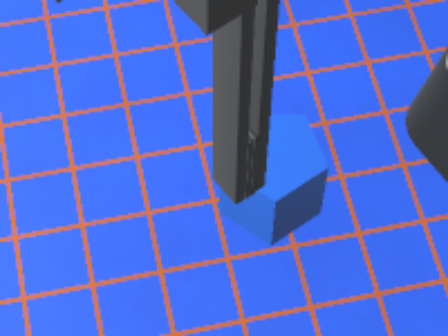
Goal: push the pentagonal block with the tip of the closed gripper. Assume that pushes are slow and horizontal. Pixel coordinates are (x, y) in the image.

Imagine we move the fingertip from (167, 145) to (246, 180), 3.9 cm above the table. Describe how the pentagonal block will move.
It slides, and turns counterclockwise by about 30° (seen from above).
